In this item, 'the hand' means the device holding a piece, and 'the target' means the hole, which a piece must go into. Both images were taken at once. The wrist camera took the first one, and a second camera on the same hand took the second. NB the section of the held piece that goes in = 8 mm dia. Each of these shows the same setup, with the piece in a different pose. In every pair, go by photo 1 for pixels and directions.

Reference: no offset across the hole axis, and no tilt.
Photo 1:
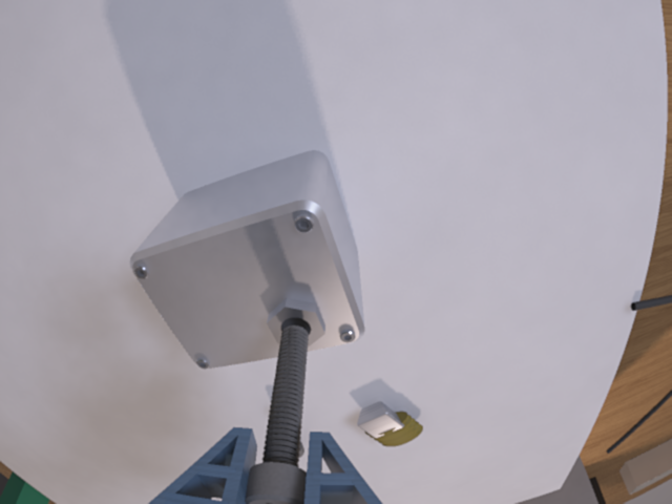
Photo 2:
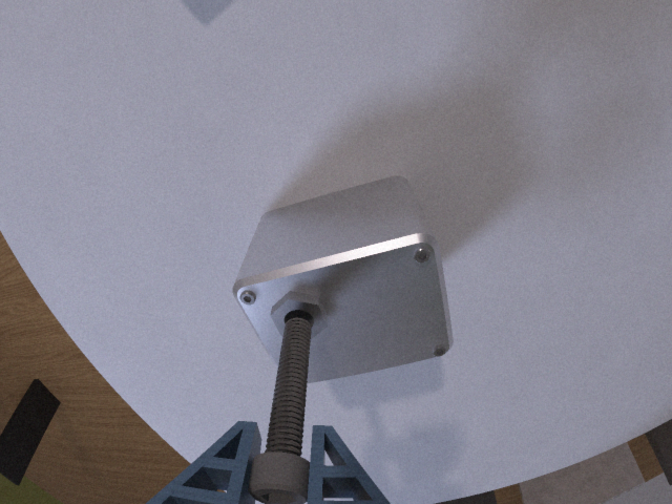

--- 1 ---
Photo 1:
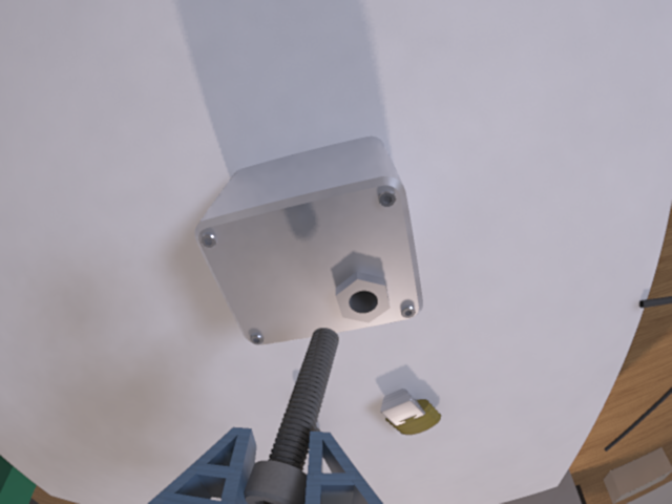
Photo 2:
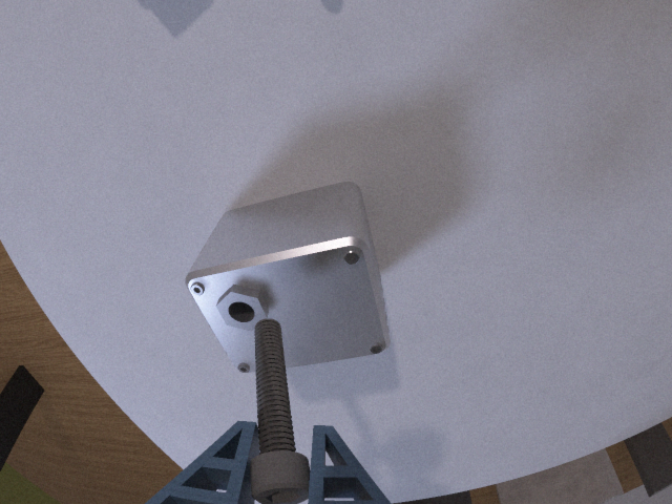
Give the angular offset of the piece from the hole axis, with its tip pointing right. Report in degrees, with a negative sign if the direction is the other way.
11
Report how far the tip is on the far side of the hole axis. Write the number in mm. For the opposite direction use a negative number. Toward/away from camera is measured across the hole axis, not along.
3.4
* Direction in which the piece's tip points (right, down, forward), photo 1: [0.20, -0.51, 0.84]

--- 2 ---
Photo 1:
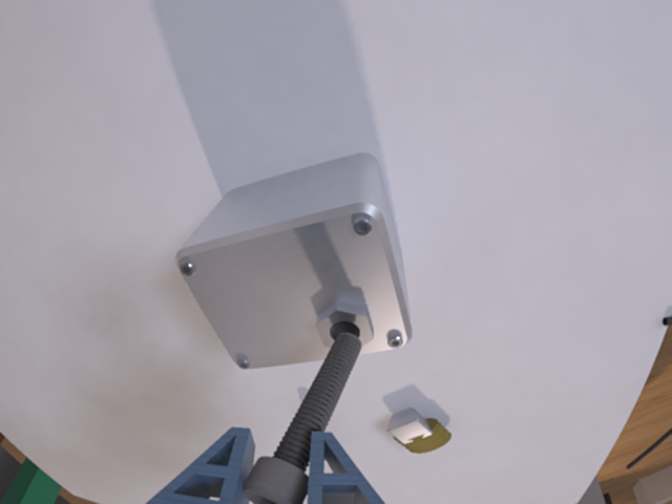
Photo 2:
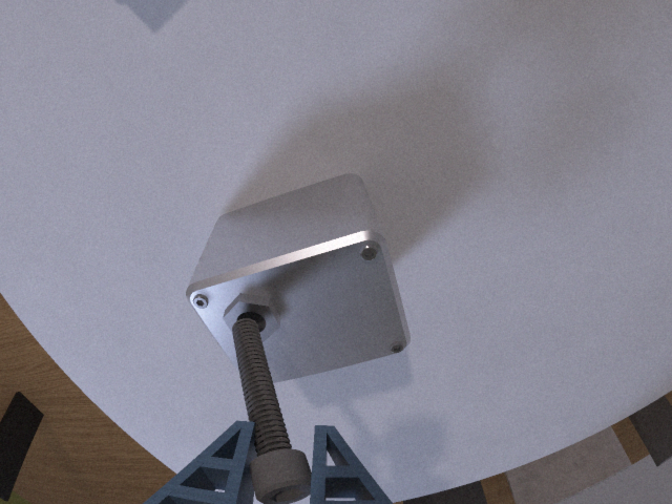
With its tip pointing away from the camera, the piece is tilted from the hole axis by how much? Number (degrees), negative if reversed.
1
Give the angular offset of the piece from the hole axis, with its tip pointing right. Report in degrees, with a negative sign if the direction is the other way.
15
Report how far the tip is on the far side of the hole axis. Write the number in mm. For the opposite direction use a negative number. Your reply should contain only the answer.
0.9
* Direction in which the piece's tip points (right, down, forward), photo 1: [0.34, -0.47, 0.82]

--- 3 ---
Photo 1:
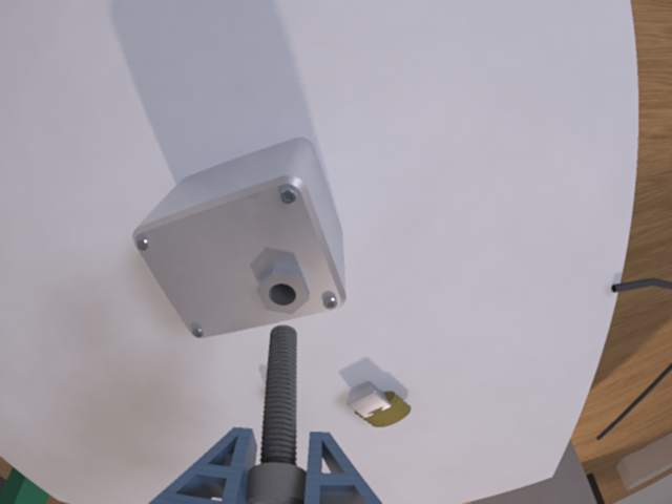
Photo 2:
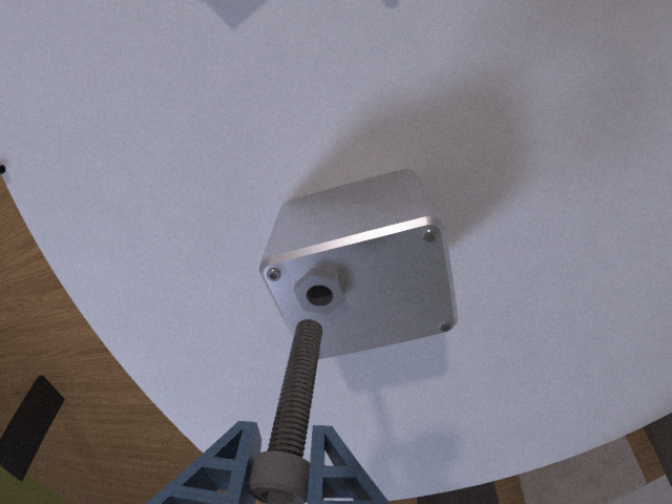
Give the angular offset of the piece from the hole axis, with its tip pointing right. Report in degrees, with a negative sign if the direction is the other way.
-3
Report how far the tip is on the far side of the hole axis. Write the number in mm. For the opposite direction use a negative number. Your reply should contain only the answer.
0.8
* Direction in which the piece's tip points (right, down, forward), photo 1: [-0.06, -0.53, 0.85]
